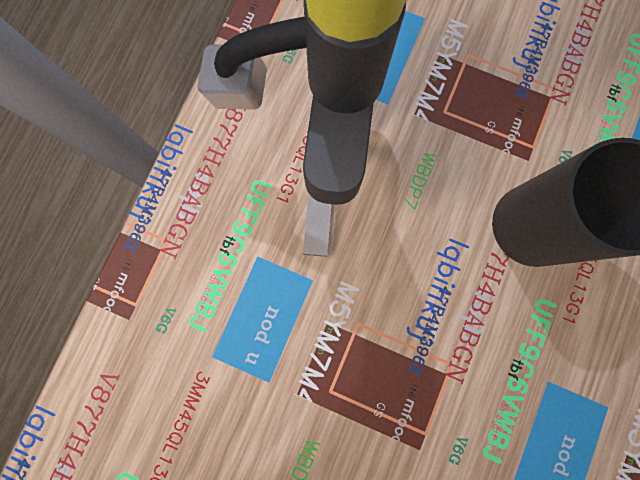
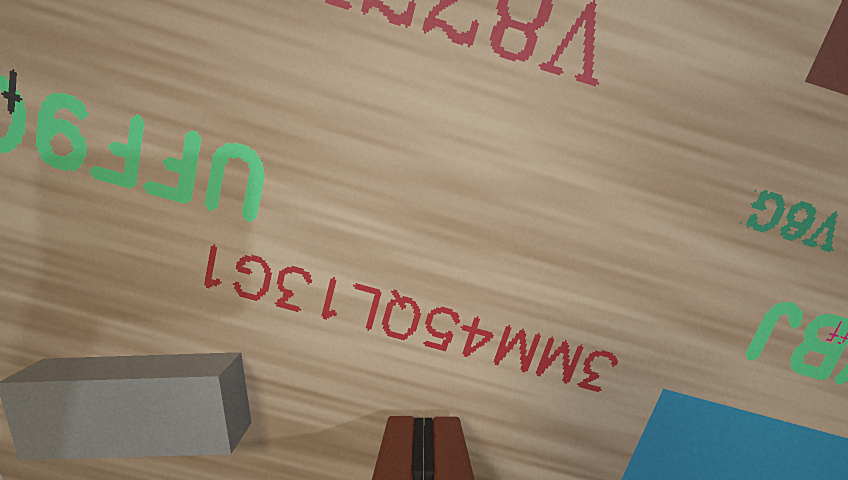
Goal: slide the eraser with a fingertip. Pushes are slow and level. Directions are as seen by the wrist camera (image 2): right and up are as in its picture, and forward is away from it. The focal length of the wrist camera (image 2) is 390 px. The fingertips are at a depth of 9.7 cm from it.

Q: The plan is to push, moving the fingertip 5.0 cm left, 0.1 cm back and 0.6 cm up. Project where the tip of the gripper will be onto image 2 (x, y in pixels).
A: (222, 411)

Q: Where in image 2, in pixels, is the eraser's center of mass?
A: (133, 404)

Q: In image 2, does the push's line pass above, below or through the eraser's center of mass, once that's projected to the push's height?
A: Through it

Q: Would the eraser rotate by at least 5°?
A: No.
